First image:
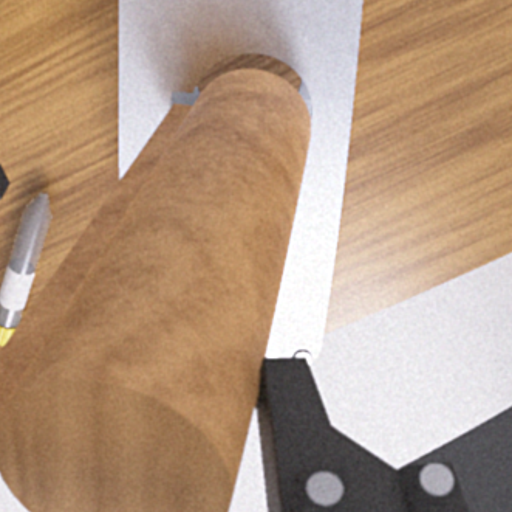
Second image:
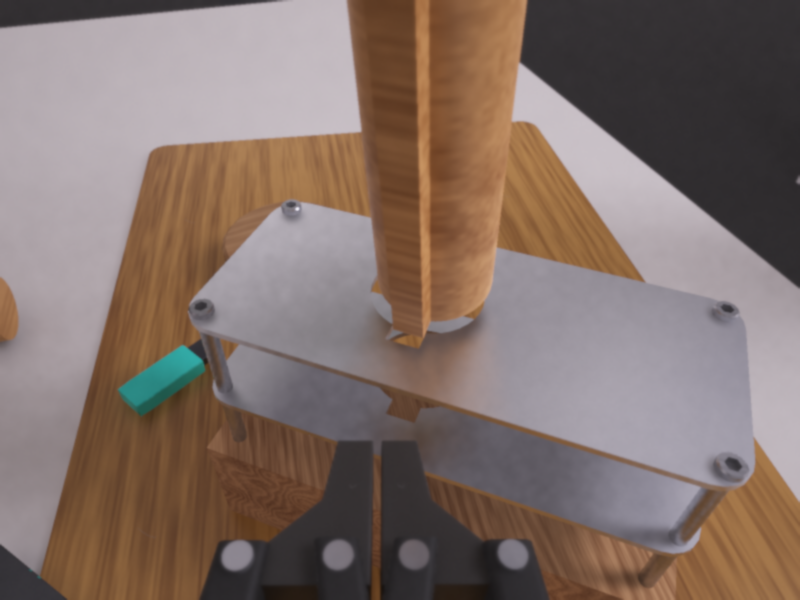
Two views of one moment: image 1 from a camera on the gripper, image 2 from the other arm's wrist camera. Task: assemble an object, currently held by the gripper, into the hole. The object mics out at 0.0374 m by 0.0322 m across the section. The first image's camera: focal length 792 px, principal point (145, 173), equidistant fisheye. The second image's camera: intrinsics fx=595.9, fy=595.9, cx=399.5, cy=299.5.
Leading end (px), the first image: (251, 127)
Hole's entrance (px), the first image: (251, 112)
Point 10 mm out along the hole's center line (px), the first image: (251, 125)
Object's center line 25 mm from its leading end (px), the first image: (236, 164)
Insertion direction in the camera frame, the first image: [0.10, -0.42, 0.90]
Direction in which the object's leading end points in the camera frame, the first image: [0.26, -0.40, 0.88]
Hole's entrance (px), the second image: (427, 291)
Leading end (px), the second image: (434, 275)
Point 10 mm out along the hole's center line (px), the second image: (429, 265)
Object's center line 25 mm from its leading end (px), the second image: (435, 210)
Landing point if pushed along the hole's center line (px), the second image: (433, 293)
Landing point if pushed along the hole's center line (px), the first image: (250, 118)

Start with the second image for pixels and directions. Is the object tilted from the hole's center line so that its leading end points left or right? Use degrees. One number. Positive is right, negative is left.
+2.6

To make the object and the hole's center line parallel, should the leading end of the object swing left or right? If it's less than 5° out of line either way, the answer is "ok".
ok

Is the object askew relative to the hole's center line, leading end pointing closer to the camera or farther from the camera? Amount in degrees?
8.6° farther

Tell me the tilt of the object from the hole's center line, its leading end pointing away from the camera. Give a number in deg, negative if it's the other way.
+8.6

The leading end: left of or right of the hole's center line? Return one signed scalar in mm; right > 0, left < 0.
+1.7

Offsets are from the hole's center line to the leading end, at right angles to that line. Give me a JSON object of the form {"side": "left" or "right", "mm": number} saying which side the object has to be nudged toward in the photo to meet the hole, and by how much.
{"side": "left", "mm": 1.7}

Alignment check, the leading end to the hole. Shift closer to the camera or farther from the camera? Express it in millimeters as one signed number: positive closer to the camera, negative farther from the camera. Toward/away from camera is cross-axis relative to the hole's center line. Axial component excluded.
-0.5
